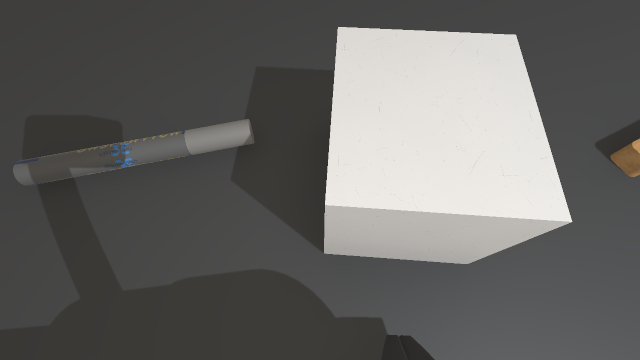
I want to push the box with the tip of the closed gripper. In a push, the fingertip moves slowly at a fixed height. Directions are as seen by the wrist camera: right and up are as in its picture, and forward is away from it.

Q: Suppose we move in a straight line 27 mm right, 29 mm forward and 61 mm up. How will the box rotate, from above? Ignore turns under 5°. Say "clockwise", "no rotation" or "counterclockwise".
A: counterclockwise

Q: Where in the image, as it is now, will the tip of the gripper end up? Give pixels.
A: (432, 209)

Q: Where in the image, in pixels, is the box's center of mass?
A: (408, 156)

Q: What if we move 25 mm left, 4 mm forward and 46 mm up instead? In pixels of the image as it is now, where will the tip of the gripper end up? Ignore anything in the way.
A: (344, 244)
